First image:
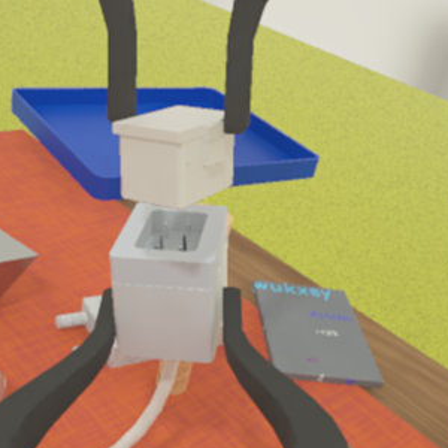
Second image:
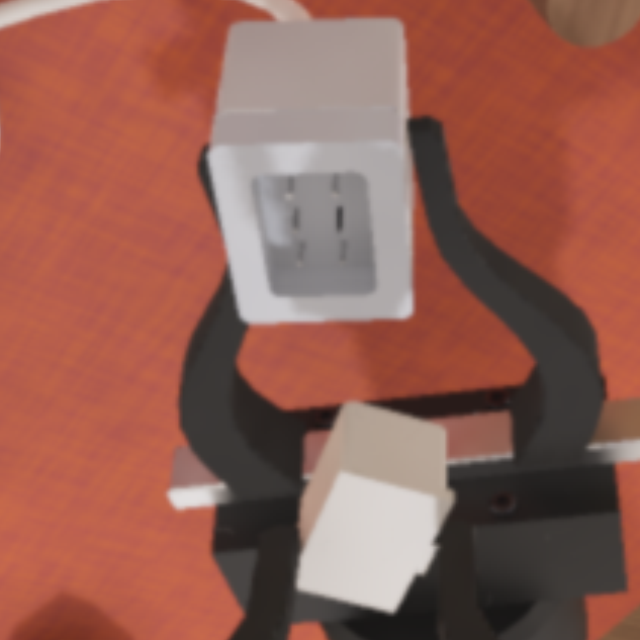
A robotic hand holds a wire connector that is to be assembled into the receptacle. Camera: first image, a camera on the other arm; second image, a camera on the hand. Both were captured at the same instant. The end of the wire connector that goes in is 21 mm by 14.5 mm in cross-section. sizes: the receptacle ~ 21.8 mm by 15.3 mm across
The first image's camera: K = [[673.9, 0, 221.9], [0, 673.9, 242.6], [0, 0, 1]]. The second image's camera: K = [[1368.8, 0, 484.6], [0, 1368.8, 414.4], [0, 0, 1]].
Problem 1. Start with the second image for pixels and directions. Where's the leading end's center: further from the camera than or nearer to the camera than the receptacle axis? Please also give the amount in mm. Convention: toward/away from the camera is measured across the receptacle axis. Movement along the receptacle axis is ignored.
further, 22.5 mm

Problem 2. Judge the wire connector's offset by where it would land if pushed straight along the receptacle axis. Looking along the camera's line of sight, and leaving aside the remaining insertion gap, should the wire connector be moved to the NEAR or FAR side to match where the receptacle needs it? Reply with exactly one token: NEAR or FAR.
NEAR

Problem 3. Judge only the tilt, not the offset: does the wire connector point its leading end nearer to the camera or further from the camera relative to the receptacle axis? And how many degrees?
further, 7°

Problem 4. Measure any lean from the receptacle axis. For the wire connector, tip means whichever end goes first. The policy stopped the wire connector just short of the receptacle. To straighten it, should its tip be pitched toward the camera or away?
Its tip should be pitched toward the camera.

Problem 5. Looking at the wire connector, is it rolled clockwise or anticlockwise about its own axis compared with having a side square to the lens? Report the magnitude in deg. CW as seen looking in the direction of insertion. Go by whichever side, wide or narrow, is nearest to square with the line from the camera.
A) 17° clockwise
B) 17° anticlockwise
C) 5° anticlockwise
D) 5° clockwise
A
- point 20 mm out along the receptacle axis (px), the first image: [170, 154]

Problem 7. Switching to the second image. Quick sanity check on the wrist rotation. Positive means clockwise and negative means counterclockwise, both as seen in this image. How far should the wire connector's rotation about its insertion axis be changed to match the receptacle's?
-23°
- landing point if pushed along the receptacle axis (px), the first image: [181, 279]
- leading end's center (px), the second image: [372, 465]
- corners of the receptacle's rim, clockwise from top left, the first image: [151, 209], [208, 212], [196, 252], [132, 248]

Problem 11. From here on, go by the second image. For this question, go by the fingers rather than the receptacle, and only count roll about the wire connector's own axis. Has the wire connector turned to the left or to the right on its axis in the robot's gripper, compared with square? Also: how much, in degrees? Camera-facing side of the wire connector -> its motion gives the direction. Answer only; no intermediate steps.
right, 23°
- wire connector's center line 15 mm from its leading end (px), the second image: [368, 545]
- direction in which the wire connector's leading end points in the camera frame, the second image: [-0.03, -0.66, 0.75]
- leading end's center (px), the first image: [179, 191]
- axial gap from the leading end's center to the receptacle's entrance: 21.0 mm
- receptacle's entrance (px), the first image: [172, 229]
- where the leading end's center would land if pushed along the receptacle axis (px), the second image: [375, 357]
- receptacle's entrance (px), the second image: [316, 237]
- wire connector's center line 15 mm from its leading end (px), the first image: [178, 118]

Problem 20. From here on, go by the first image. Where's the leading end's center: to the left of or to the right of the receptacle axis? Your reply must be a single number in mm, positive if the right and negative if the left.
1.7

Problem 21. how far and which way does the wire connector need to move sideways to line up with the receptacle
1.7 mm left
